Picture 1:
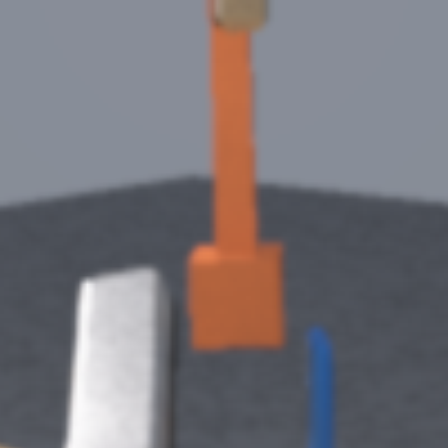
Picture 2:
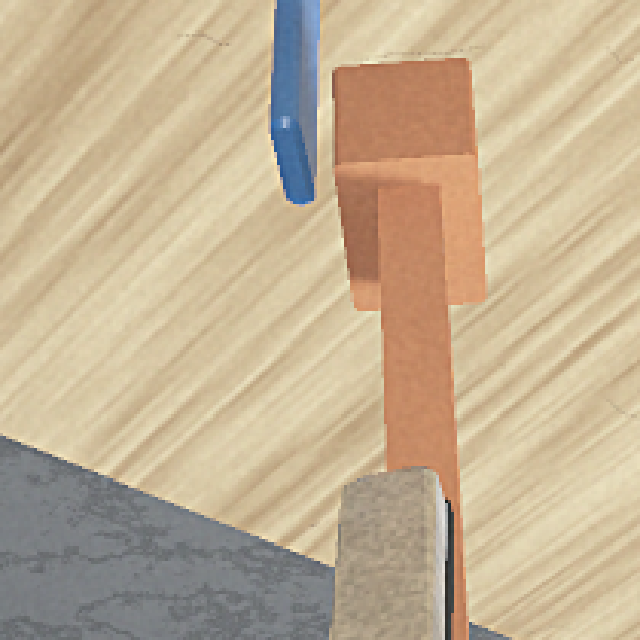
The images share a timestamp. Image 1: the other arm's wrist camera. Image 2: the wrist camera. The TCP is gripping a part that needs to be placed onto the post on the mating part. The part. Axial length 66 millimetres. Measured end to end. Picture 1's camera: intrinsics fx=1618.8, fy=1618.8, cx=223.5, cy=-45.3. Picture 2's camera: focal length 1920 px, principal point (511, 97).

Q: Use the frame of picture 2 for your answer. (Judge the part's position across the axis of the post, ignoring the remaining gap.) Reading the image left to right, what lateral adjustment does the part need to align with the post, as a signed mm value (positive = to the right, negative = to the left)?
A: -10.0 mm
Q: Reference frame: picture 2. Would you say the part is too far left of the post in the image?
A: No
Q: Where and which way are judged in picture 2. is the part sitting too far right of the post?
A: yes
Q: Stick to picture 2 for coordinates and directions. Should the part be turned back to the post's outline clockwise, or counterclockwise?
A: counterclockwise
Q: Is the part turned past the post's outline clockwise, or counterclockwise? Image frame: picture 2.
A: clockwise
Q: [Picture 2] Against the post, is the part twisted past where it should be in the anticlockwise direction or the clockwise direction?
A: clockwise
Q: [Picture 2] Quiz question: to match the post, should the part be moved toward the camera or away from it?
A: Away from it
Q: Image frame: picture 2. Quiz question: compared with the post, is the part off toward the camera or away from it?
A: Toward it
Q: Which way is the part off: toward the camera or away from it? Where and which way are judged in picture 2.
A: Toward the camera, 4.6 mm.
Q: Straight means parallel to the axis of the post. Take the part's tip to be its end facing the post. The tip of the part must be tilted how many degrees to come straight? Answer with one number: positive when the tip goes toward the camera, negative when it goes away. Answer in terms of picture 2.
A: -5°
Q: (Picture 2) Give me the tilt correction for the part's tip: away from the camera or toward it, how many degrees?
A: Away from the camera, 5°
